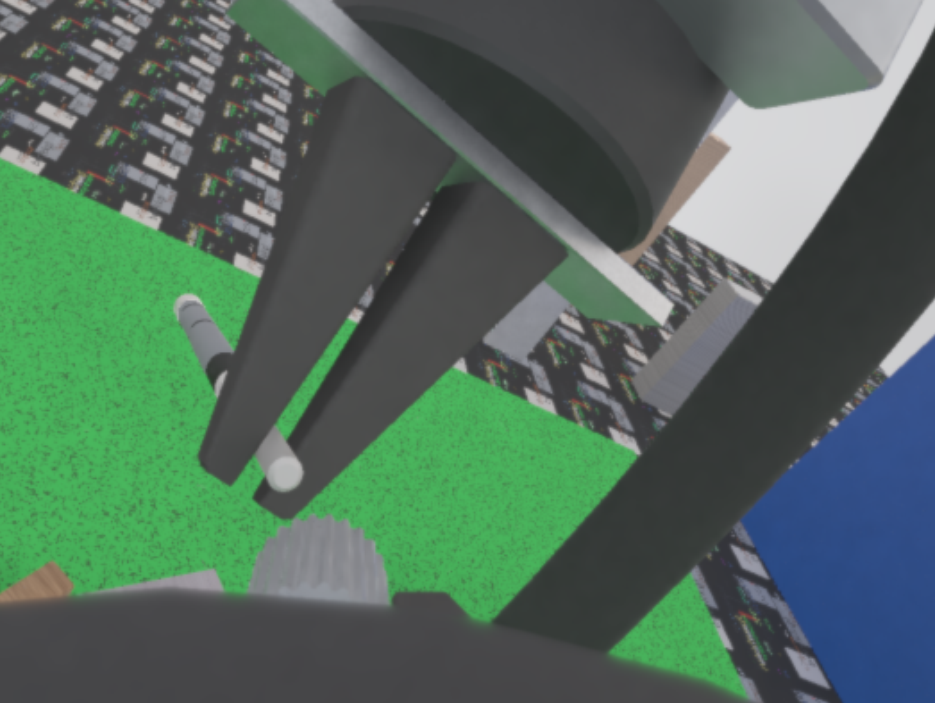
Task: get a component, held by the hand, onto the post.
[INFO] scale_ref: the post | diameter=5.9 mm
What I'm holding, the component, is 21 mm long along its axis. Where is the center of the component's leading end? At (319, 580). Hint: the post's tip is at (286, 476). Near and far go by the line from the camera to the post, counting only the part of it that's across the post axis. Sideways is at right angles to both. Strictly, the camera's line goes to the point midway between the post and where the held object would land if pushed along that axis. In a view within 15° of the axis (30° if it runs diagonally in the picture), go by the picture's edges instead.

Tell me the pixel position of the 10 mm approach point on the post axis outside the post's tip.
(301, 501)

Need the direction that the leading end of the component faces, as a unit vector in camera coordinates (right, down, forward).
[0.01, -0.01, 1.00]

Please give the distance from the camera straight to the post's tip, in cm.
14.3 cm

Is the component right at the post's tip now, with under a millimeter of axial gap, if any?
No

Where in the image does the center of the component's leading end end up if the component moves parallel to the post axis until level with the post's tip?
(280, 505)

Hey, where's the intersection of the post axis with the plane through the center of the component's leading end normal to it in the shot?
(327, 545)

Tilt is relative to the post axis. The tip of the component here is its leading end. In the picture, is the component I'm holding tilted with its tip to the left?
No

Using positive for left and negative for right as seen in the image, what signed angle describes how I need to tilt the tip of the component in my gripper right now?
13°

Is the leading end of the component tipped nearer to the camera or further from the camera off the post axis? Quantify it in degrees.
12 degrees further

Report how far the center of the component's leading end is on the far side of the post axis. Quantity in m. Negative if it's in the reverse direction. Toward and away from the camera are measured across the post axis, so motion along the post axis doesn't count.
+0.0037

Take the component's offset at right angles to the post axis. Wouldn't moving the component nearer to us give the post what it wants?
Yes

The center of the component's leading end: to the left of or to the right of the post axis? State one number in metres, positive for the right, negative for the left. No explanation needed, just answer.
-0.0031

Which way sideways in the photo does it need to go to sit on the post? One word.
right
